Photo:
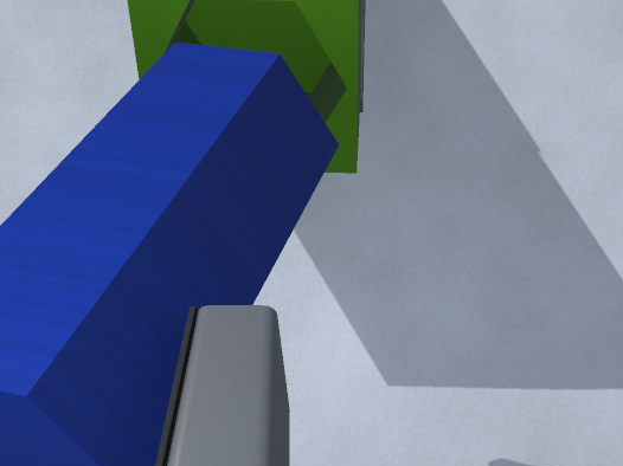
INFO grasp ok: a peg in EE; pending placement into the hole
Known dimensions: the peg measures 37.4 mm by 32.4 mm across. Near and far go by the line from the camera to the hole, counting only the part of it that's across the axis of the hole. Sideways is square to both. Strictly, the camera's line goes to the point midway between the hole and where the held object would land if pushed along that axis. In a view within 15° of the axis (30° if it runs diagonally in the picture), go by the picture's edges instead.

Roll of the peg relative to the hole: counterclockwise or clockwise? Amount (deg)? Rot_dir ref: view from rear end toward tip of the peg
counterclockwise, 2°
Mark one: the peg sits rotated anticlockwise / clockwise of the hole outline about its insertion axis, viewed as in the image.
anticlockwise
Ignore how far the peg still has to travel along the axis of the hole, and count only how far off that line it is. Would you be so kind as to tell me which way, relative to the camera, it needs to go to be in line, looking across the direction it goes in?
Toward the camera
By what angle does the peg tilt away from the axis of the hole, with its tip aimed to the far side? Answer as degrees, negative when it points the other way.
-11
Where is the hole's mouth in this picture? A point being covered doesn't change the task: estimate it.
[248, 85]
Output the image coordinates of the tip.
[239, 131]
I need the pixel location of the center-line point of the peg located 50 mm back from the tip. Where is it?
[104, 320]
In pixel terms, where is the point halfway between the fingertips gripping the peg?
[62, 365]
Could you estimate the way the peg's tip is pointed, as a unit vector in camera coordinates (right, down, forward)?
[0.25, -0.65, 0.72]
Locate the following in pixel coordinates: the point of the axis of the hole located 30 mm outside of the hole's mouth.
[225, 157]
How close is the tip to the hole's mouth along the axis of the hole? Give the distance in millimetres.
15.7 mm
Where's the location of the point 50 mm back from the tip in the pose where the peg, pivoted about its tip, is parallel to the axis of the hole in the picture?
[187, 297]
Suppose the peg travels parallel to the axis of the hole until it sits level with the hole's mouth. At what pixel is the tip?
[250, 96]
